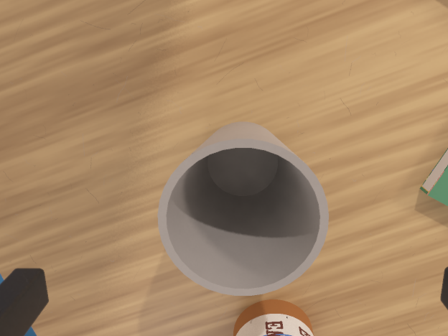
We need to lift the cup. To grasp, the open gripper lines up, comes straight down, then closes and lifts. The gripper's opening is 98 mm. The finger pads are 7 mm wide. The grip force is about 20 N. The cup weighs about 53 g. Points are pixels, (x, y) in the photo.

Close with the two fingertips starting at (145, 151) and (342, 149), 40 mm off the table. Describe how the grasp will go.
It's held firmly, and lifts cleanly.
